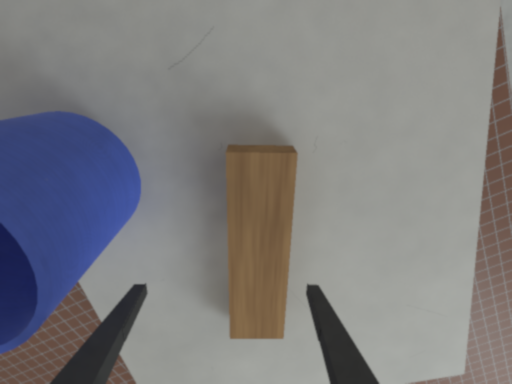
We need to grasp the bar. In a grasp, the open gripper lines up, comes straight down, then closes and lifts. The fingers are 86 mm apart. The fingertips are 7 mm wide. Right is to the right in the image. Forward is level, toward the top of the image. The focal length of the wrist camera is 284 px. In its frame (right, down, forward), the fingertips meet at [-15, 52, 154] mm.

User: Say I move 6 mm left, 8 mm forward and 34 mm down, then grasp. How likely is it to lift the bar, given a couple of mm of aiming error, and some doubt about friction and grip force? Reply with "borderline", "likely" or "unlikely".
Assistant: borderline
